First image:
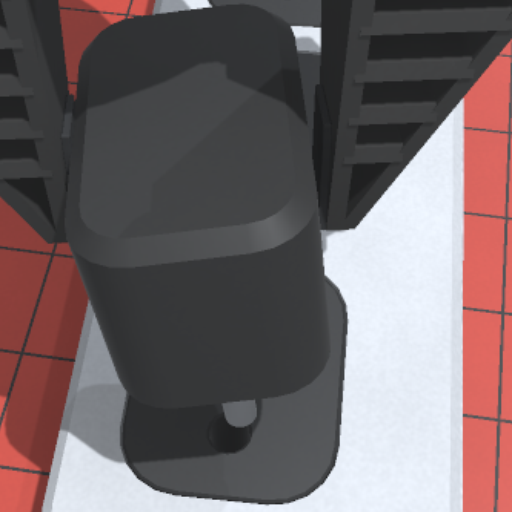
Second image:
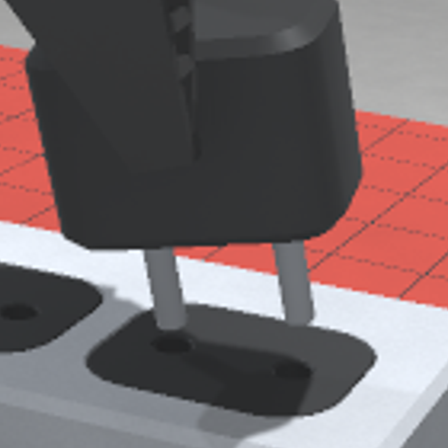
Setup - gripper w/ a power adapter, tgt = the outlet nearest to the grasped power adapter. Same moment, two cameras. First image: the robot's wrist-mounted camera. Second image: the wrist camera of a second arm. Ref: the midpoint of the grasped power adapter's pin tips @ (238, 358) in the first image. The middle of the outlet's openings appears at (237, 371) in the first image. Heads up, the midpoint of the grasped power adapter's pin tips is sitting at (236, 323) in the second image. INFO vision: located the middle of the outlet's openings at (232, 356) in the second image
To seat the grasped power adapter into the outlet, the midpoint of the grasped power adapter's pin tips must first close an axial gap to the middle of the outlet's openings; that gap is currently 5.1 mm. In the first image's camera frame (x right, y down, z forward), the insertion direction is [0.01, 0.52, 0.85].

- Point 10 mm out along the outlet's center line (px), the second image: (234, 292)
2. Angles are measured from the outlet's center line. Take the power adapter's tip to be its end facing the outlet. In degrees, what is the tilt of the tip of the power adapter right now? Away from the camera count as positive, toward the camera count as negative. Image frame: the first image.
-10°
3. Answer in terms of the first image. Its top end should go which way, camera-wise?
Toward the camera.
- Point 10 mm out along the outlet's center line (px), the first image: (235, 340)
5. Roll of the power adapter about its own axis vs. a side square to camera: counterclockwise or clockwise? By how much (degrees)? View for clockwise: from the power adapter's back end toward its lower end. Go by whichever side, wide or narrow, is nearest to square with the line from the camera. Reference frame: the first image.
Clockwise, 7°
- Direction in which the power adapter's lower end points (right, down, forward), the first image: [0.11, 0.65, 0.75]
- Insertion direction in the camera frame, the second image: [-0.06, 0.93, 0.35]
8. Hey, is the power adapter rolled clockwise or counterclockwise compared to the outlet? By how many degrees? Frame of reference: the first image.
Counterclockwise, 10°
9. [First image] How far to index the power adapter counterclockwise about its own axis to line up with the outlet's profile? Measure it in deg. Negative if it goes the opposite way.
-10
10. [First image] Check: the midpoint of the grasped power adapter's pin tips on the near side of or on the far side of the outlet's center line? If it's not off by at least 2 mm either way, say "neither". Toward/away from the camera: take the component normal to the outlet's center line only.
neither
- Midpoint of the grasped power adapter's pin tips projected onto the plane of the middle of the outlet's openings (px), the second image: (235, 356)
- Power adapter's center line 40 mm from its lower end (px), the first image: (194, 151)
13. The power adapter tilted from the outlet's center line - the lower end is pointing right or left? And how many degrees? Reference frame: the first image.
Right, 5°
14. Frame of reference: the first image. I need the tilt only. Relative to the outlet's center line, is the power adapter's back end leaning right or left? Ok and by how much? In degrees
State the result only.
Left, 5°
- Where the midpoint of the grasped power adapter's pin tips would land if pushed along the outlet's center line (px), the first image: (239, 374)
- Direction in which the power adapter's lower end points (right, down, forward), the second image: [0.13, 0.91, 0.40]
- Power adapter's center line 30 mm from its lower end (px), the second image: (200, 129)
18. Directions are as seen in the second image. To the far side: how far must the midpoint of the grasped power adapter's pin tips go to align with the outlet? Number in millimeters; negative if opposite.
0
